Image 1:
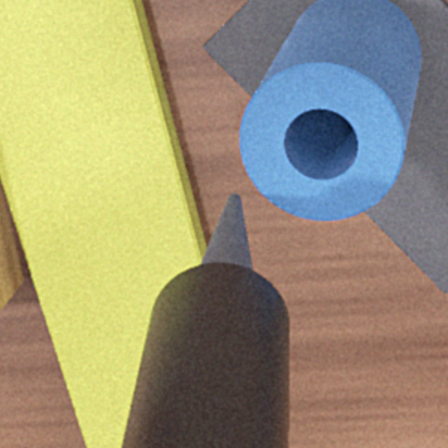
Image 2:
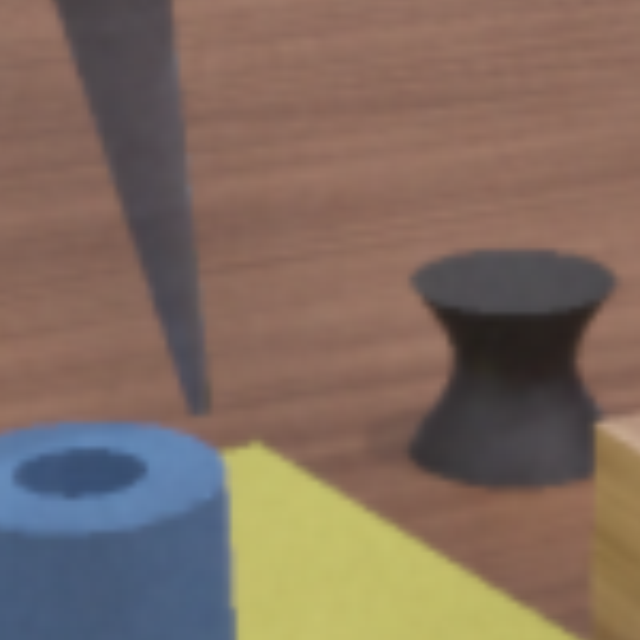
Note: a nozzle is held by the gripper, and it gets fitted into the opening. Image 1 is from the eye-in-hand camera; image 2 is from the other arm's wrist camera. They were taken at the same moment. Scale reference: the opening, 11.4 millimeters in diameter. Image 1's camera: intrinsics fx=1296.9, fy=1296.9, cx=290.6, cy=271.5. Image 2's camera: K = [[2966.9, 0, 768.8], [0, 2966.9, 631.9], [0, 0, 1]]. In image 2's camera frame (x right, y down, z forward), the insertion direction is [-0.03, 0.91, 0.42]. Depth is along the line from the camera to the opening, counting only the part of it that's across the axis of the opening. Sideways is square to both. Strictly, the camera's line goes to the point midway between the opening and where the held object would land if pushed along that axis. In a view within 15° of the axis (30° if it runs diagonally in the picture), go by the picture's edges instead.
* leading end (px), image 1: [234, 199]
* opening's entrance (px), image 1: [321, 144]
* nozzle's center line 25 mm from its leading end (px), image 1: [226, 266]
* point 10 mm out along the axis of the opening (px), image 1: [312, 166]
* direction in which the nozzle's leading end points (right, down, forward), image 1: [0.00, -0.42, 0.91]
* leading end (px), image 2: [200, 412]
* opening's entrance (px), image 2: [79, 472]
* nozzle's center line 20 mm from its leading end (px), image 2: [157, 205]
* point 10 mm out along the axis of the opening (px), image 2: [71, 363]
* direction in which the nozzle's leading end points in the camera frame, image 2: [0.10, 0.88, 0.47]
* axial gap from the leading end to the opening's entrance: 0.03 cm
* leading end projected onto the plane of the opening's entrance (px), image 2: [201, 415]
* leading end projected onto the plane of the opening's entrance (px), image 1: [234, 198]
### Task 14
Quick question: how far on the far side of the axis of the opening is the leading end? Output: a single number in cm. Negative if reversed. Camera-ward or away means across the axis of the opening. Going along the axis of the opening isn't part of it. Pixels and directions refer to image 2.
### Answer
1.24
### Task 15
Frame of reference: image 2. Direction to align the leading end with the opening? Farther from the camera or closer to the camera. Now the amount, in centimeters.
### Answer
1.24 cm closer
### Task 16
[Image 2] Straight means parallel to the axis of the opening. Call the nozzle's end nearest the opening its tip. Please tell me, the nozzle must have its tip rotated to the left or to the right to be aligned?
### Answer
To the left.
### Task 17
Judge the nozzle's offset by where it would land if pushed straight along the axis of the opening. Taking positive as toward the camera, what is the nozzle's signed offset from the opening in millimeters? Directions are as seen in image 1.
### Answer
-14.0 mm
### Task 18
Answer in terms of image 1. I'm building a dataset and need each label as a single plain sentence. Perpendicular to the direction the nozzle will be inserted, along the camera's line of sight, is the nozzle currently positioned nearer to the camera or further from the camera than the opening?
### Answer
It is positioned further from the camera.
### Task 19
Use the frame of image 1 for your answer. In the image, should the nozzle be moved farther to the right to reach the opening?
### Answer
Yes
